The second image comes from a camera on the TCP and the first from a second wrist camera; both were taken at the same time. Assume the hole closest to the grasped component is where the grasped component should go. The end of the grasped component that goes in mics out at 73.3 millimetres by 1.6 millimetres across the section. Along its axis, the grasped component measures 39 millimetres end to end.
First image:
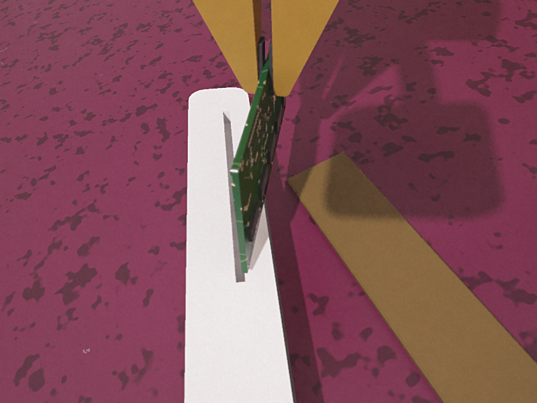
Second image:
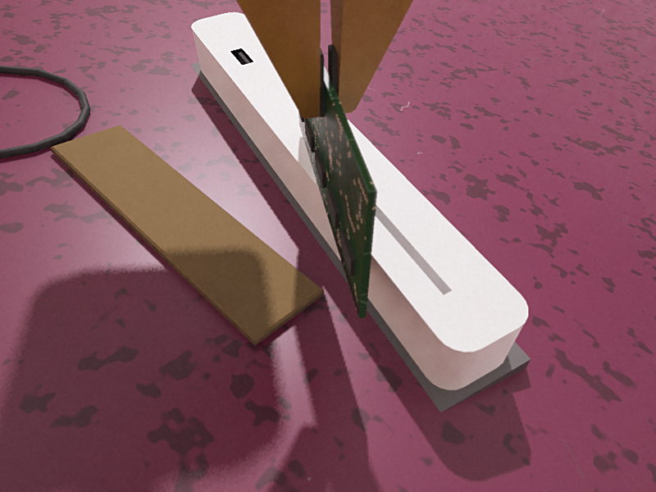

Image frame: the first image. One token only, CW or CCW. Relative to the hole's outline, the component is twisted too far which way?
CW
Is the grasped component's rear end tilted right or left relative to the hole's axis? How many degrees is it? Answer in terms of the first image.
0 degrees
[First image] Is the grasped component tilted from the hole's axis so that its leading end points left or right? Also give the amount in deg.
0 degrees
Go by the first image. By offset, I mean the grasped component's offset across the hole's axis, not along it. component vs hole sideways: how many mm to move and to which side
11.7 mm, left
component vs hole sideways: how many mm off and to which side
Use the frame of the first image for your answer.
11.7 mm, right
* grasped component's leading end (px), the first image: [267, 175]
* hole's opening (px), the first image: [232, 181]
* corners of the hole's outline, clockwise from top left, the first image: [222, 112], [229, 111], [245, 280], [235, 281]
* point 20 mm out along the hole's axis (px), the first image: [226, 134]
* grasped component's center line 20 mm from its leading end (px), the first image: [266, 126]
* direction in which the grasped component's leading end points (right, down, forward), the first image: [0.01, 0.65, 0.76]
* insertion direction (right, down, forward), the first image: [0.01, 0.64, 0.77]
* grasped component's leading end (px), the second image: [326, 204]
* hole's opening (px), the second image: [364, 197]
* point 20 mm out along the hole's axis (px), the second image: [368, 139]
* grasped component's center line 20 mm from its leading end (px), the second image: [325, 145]
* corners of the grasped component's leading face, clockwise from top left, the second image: [300, 128], [305, 127], [364, 312], [357, 313]
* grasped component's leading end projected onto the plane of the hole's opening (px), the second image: [326, 210]
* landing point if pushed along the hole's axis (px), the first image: [267, 179]
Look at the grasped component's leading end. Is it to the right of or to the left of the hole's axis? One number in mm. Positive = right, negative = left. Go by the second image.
-10.4
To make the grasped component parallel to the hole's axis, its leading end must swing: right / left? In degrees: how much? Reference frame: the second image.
0 degrees
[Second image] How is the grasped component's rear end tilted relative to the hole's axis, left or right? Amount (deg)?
0 degrees
